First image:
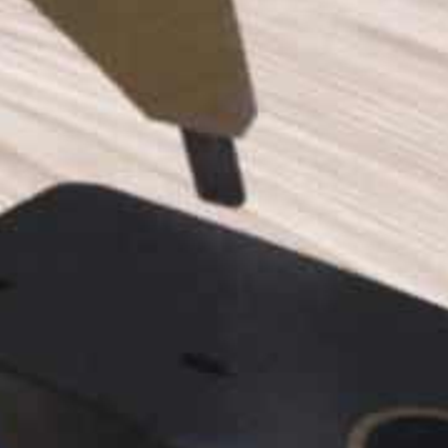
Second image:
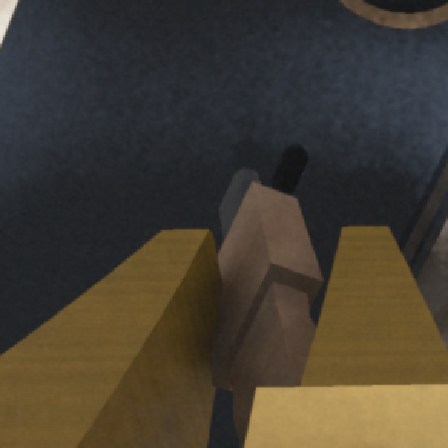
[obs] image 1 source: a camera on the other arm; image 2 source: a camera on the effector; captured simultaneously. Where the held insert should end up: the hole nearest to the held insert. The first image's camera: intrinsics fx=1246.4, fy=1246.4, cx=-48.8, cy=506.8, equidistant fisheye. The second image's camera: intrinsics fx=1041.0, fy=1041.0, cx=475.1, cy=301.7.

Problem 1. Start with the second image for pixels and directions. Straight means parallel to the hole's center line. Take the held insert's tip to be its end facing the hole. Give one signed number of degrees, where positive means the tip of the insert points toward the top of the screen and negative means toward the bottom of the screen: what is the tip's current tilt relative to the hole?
21.5
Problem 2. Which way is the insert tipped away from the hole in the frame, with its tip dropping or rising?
rising
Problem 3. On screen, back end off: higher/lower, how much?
Lower, 21.5°
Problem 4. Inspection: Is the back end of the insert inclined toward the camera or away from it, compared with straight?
The back end is inclined 17.3° toward the camera.
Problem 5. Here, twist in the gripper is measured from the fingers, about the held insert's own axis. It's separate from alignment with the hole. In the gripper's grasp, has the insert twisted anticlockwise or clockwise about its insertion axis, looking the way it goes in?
Clockwise
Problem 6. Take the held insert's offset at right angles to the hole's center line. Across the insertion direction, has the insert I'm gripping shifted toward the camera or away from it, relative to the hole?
It has shifted toward the camera.
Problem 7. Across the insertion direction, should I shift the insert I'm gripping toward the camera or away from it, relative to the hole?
I should shift it away from the camera.
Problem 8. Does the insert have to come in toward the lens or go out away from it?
out
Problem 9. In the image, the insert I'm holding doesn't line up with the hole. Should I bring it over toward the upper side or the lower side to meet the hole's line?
upper
